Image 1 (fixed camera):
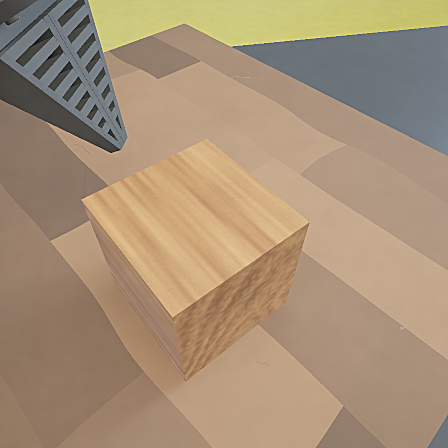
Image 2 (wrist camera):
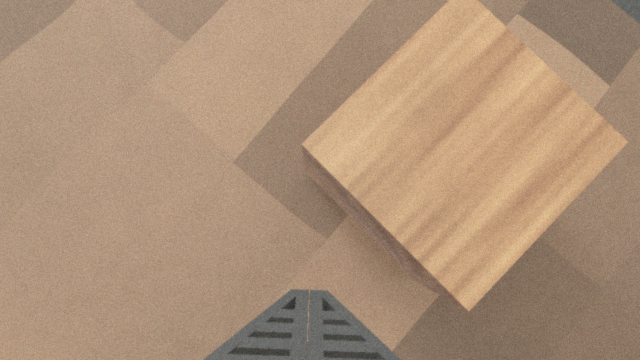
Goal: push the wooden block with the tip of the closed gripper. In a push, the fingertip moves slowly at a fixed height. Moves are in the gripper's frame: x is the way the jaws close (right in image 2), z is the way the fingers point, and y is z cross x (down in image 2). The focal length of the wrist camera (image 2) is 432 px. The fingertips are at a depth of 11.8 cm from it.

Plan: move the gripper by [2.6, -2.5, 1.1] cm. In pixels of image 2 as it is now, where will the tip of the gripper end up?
[404, 202]

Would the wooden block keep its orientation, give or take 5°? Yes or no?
Yes
